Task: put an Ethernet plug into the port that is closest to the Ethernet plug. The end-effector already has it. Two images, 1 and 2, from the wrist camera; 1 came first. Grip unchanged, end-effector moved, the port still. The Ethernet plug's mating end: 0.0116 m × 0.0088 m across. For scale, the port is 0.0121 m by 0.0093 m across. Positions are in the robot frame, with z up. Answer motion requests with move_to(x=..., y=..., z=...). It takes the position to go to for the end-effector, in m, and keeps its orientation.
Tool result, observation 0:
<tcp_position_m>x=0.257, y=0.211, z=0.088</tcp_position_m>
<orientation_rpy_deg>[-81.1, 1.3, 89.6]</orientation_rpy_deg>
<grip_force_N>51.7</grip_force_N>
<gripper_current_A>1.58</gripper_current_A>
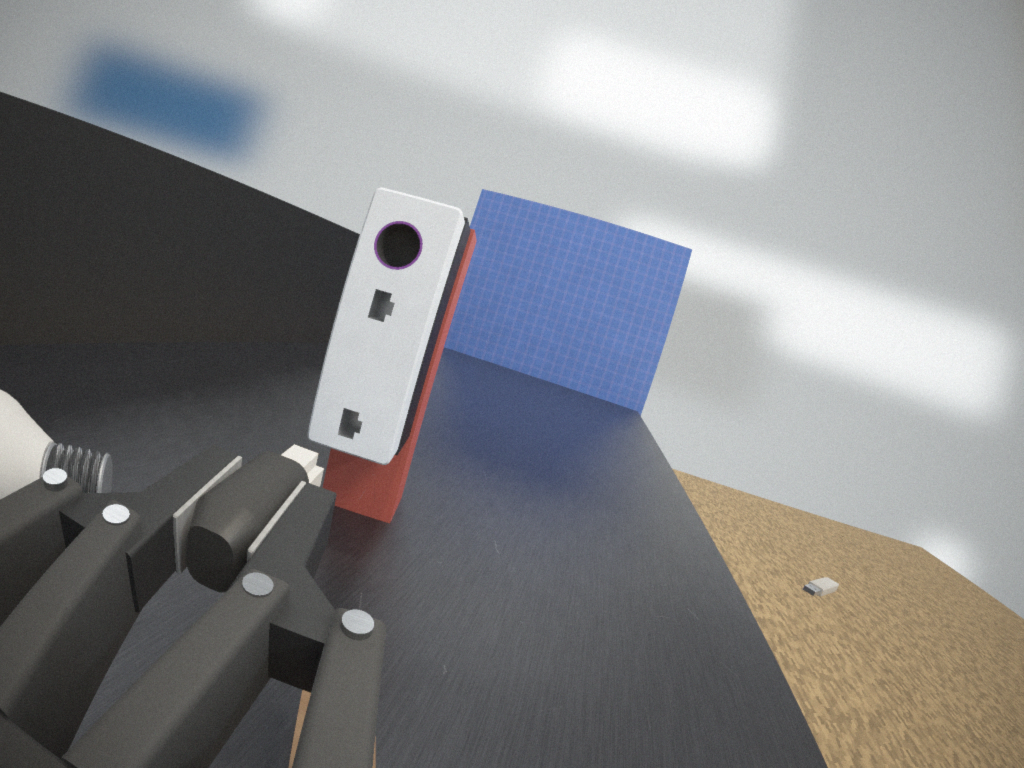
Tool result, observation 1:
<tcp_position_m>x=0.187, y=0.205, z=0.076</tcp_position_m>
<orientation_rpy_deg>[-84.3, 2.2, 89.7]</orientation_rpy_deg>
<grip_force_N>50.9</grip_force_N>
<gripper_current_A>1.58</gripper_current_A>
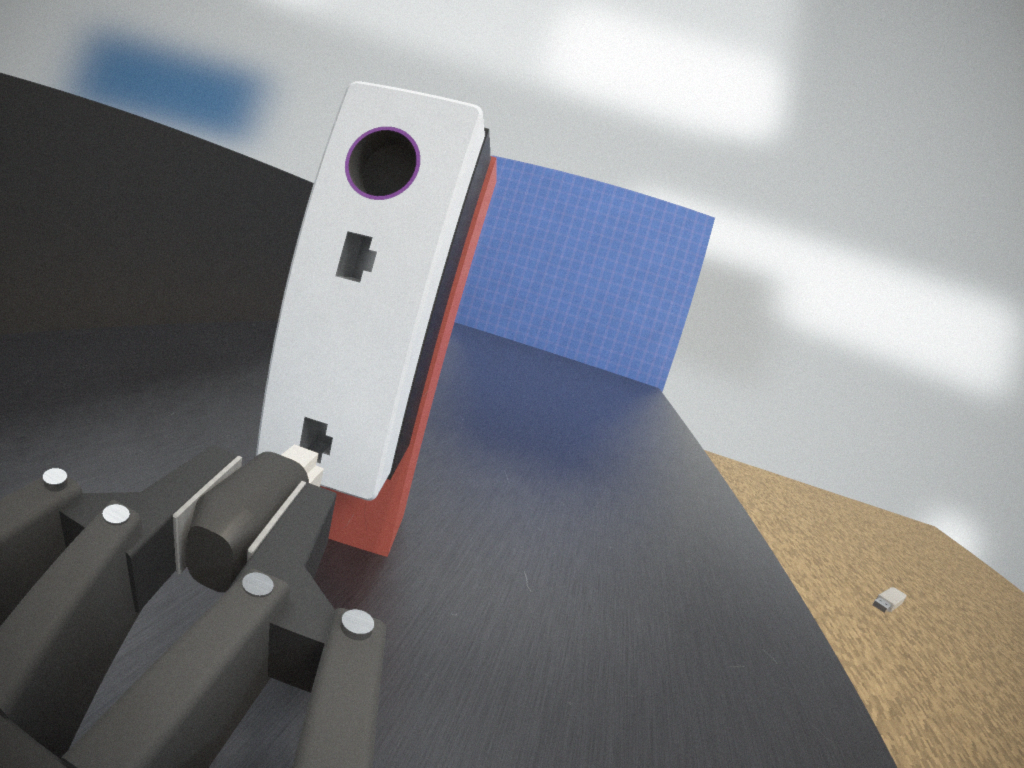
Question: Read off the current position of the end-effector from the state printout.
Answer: x=0.187, y=0.205, z=0.076
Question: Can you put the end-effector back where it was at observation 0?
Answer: move_to(x=0.257, y=0.211, z=0.088)
